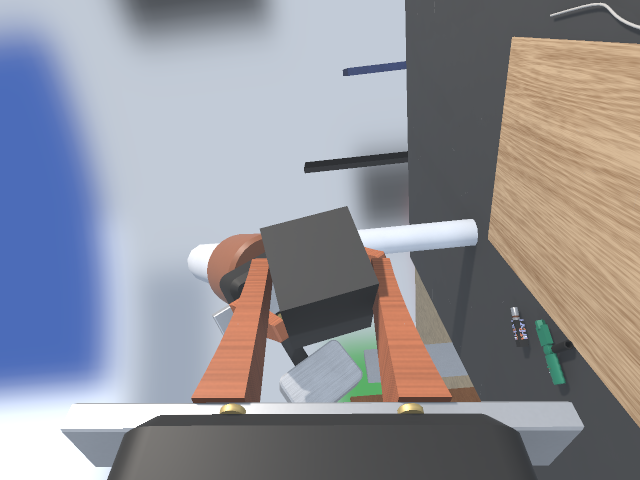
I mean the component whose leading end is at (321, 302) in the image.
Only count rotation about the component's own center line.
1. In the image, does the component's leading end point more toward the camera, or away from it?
away
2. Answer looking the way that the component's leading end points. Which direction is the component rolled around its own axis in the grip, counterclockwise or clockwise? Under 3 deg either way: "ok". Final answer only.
counterclockwise
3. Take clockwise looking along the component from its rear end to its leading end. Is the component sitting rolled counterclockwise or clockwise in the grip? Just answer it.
counterclockwise
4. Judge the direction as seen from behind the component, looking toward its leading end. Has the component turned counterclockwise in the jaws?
yes
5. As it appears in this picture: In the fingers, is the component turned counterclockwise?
yes
